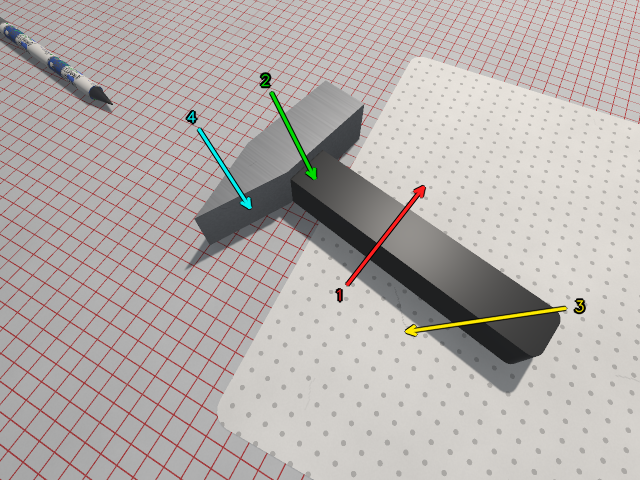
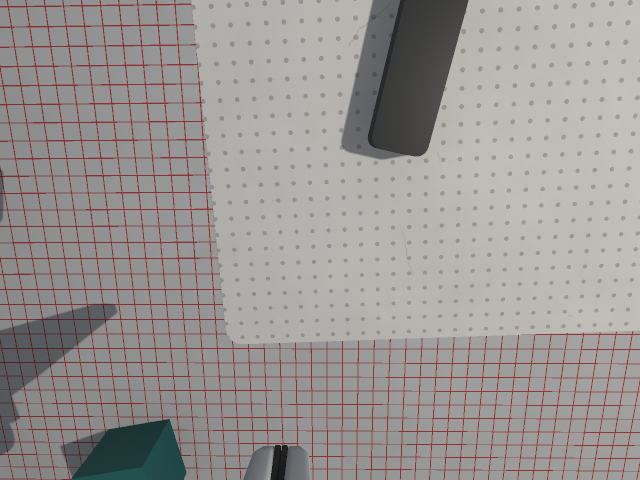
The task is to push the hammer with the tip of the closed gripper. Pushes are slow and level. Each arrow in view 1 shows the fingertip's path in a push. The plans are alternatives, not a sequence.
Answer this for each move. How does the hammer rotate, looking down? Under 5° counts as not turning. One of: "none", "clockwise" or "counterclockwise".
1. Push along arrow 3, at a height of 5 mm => clockwise
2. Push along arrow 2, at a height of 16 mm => clockwise
